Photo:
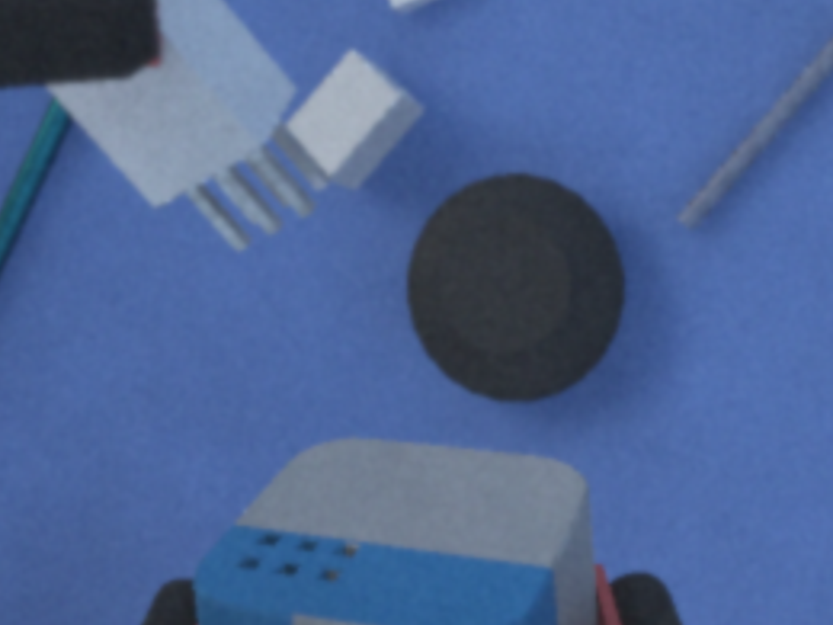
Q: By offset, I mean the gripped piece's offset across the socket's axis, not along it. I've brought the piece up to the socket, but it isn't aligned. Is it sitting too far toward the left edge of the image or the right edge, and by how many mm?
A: The right edge, 1.6 mm
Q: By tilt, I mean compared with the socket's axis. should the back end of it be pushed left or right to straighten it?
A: right
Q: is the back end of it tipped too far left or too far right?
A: left
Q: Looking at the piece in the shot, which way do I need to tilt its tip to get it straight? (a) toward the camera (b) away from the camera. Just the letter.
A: a
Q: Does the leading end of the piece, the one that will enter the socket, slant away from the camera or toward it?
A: away
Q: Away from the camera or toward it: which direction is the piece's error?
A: Toward the camera.
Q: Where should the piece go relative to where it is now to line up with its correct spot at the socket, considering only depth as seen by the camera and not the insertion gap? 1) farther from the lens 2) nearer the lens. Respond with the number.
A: 1
